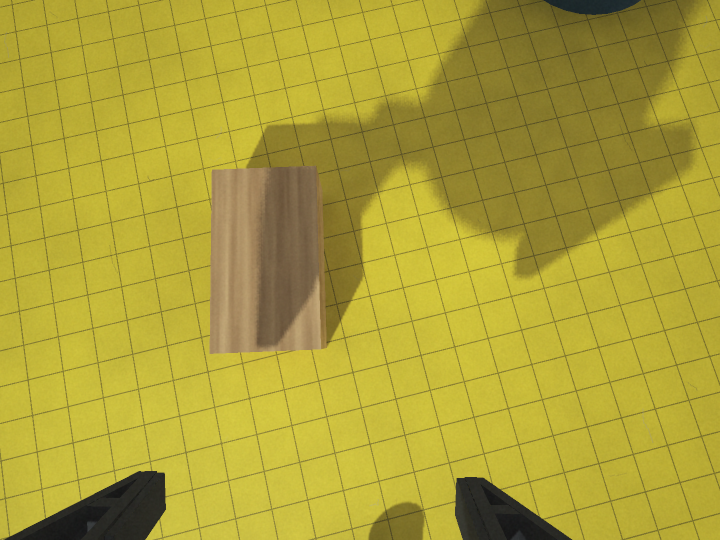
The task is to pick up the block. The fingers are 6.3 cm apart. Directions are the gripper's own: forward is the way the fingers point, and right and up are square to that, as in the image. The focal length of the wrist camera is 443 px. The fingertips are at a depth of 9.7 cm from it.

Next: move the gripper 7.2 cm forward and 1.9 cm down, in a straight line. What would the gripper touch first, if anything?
The table

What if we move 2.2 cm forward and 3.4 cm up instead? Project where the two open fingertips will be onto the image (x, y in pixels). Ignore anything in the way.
(199, 314) and (442, 318)

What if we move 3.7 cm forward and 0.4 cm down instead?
(220, 429) and (429, 433)

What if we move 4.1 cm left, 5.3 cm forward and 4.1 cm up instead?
(109, 273) and (302, 277)

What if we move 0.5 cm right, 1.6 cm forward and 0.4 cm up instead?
(214, 437) and (464, 442)
